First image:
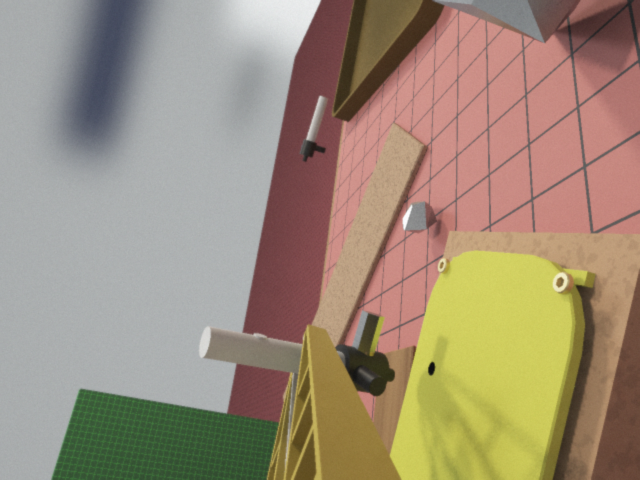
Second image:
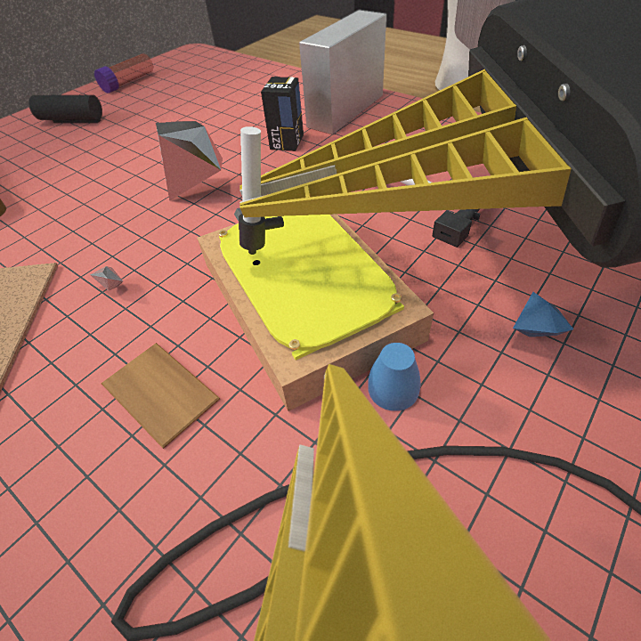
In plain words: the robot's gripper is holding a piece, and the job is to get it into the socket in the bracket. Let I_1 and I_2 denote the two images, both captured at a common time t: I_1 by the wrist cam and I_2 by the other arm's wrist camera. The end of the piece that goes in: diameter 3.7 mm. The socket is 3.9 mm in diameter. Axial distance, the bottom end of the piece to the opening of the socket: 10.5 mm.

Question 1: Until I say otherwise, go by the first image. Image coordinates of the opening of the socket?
(431, 368)
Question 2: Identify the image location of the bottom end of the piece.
(391, 375)
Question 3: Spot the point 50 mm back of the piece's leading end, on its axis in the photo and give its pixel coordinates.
(221, 344)
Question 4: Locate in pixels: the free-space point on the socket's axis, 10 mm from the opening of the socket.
(399, 361)
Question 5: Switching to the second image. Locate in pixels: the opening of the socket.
(256, 262)
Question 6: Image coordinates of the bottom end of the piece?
(252, 252)
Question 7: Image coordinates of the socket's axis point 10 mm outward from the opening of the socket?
(252, 246)
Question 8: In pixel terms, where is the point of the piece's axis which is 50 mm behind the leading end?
(250, 141)
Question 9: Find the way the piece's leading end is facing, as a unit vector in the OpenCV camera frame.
[-0.11, 0.72, 0.69]
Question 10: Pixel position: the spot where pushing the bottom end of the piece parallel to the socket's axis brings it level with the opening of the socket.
(256, 269)
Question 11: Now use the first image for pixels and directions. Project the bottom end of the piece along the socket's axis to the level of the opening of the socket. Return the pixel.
(424, 382)
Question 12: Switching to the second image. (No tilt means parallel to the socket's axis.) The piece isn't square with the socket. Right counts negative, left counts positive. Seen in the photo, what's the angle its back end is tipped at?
-10.1°
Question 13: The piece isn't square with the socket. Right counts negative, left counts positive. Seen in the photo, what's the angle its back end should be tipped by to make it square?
10.1°
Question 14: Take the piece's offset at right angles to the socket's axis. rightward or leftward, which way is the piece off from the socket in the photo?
leftward
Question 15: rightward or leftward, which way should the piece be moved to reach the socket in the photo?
rightward
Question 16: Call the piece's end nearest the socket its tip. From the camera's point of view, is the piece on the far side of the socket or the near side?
The near side
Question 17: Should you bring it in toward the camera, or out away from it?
Out away from it
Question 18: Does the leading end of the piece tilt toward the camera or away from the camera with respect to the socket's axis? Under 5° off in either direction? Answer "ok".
ok
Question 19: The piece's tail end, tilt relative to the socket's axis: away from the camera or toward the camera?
Away
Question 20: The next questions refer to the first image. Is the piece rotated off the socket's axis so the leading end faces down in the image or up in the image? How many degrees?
Up, 1.1°
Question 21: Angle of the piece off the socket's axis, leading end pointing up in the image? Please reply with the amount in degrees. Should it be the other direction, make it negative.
1.1
